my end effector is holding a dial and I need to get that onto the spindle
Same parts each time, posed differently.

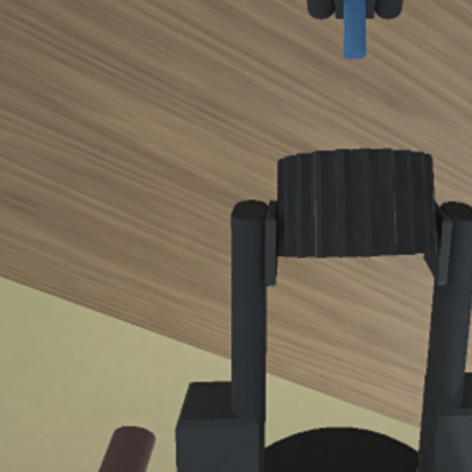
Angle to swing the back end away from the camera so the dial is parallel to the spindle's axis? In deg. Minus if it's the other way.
0
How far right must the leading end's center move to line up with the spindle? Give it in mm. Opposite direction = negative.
-0.1
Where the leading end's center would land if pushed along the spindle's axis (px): (355, 55)
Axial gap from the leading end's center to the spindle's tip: 24.3 mm

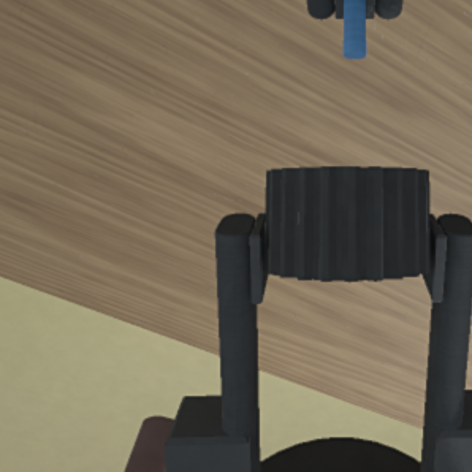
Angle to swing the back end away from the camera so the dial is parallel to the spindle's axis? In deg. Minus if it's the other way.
-4
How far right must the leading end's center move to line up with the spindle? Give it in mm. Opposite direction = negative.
1.5
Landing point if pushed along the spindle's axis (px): (348, 47)
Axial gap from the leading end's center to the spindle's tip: 27.2 mm

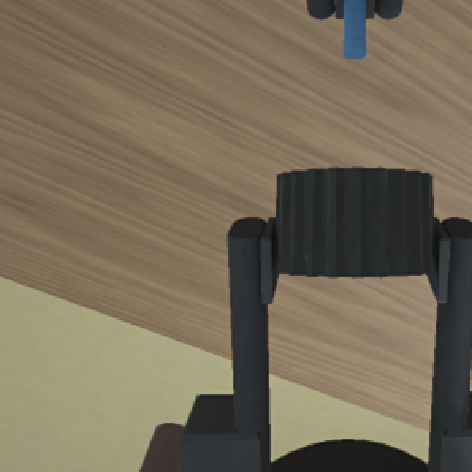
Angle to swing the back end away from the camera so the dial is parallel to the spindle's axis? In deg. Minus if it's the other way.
0
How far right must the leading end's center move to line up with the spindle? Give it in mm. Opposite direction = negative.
0.0
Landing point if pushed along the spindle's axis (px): (354, 55)
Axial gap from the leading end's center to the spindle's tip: 27.9 mm

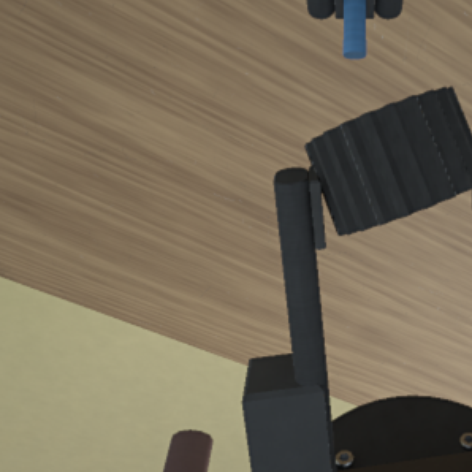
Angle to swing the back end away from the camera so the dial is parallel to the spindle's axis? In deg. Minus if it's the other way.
-6
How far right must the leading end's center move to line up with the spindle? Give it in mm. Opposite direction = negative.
-5.2
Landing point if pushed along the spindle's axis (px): (377, 47)
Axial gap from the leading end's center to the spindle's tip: 15.9 mm
